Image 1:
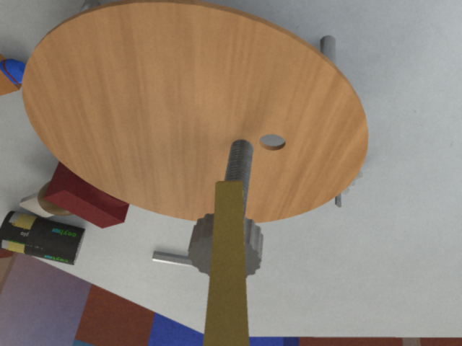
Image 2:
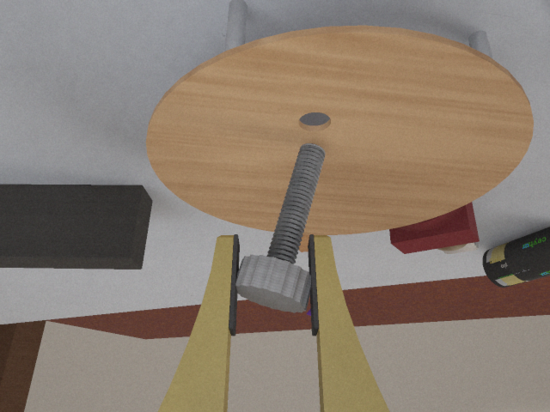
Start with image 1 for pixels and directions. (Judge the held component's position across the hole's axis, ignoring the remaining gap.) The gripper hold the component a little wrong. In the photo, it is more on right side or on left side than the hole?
Left side
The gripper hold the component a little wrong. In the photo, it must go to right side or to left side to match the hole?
Right side
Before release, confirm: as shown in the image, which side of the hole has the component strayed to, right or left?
Left
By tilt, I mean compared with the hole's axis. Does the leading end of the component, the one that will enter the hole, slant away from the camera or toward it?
away
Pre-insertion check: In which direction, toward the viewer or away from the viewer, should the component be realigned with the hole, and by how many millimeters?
Toward the viewer, 1 mm
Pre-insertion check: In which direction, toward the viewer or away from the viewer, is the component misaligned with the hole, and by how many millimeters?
Away from the viewer, 1 mm
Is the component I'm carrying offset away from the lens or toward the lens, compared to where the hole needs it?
It's offset away from the lens.
